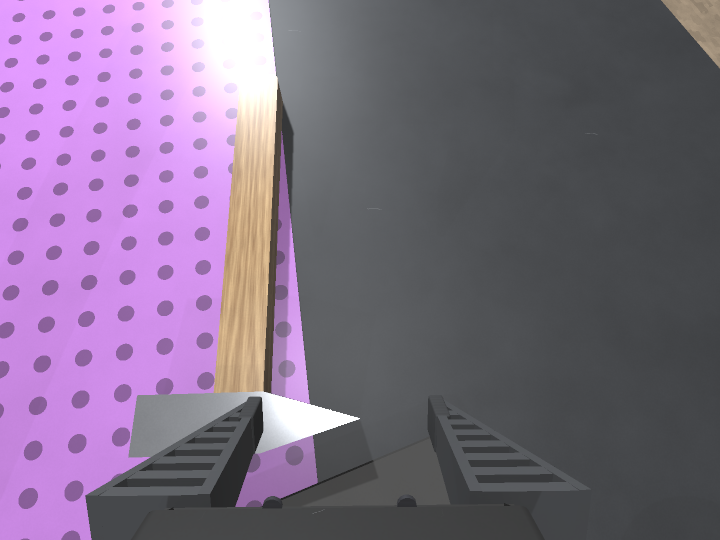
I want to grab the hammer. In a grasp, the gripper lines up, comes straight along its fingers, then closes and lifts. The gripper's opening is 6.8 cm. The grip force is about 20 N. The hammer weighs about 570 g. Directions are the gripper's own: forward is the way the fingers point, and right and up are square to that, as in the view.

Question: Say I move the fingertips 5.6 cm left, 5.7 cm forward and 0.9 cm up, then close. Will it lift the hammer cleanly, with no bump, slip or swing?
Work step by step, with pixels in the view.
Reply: Open fingertips: [182, 343] and [308, 342]
Their height above the table: 1.2 cm
Way in: clear.
The fingers overlap it by 1.4 cm from their tips.
Width at the pads: 2.4 cm
Once gripped, the pads press on it head-on.
Weight: about 570 g
Center of mass: [235, 395]
The pads can hold that.
Answer: Yes.

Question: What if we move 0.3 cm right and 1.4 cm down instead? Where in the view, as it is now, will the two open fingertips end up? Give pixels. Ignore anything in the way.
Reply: [272, 443] and [434, 441]

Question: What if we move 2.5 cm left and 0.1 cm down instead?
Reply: [201, 416] and [366, 414]
